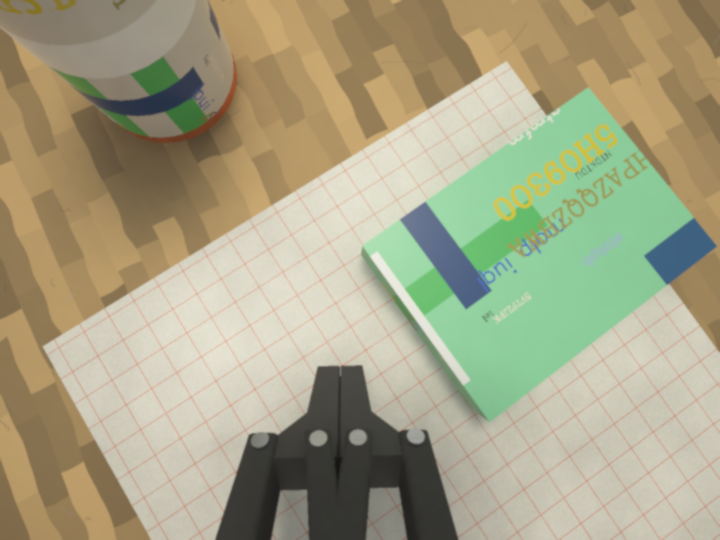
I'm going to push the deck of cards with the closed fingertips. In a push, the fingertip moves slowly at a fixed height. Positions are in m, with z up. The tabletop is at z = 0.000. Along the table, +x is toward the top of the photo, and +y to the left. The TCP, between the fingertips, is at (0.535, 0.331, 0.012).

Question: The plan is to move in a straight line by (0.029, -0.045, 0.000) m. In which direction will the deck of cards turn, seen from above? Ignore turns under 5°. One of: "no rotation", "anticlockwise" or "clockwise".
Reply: no rotation

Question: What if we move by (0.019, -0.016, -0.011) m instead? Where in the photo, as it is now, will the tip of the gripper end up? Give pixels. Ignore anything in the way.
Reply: (384, 322)
